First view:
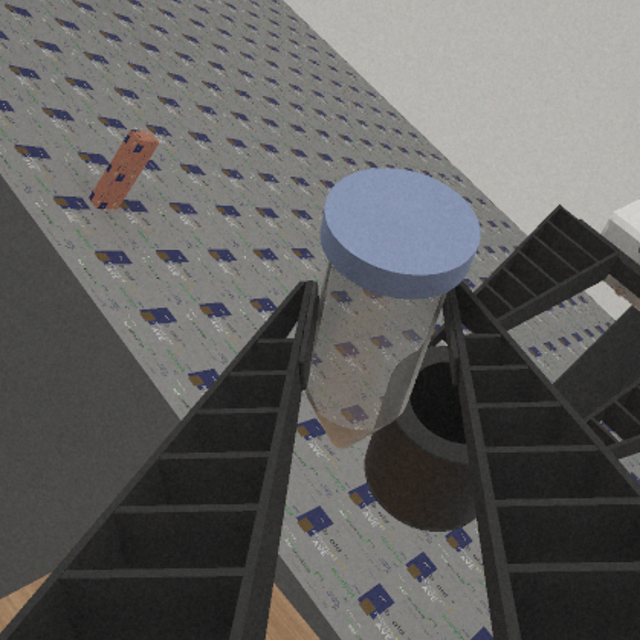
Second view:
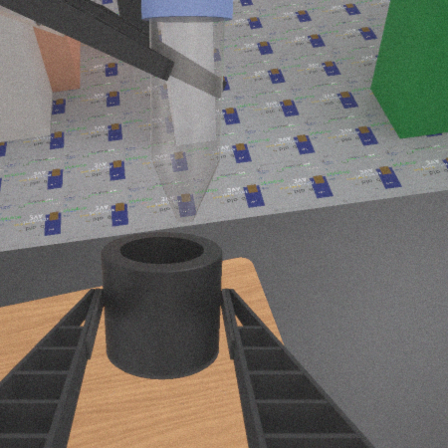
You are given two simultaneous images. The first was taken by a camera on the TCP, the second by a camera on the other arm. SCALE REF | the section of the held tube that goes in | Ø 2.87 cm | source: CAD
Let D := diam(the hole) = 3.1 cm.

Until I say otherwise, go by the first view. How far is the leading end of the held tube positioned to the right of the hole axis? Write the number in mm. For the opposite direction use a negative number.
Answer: -28.9

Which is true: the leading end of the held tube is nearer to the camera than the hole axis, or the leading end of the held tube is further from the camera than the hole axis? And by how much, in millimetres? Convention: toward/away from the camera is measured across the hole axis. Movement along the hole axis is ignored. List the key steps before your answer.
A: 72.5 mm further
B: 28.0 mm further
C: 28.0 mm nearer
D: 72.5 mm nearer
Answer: The first view: leading end at [341, 437], hole at [458, 401]
The second view: leading end at [185, 220], hole at [161, 249]
Let g be the gap along the axis, d the offset away from the first view's camera, and s the offset to the right in the first view
s ≈ -28.9 mm
In the first view it looks -23.4 mm out along the axis: 0.64 g + 0.77 d + 0.07 s = -23.4
In the second view it looks 12.7 mm out along the axis: 0.95 g - 0.27 d - 0.17 s = 12.7
Solving: g = 0.2 mm, d = -28.0 mm
So: C

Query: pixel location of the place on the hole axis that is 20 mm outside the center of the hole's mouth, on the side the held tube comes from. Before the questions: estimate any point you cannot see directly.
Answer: [475, 361]

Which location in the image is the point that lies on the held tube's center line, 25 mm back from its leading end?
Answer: [356, 386]

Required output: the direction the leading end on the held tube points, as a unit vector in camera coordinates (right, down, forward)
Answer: [-0.17, 0.70, 0.69]

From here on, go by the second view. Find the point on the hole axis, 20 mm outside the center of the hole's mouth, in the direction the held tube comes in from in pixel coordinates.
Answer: [161, 195]

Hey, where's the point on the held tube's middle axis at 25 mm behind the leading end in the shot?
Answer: [185, 162]

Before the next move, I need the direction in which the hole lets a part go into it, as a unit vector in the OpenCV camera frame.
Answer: [0.00, 0.92, 0.38]

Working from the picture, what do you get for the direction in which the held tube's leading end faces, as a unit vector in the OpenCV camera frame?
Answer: [0.00, 0.92, 0.38]

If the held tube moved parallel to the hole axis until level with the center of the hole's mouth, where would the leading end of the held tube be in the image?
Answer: [185, 220]

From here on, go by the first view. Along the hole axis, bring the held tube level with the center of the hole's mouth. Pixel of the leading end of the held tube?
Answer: [341, 438]

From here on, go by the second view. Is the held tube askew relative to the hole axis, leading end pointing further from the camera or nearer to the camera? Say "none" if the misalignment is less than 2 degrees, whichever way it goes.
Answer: none
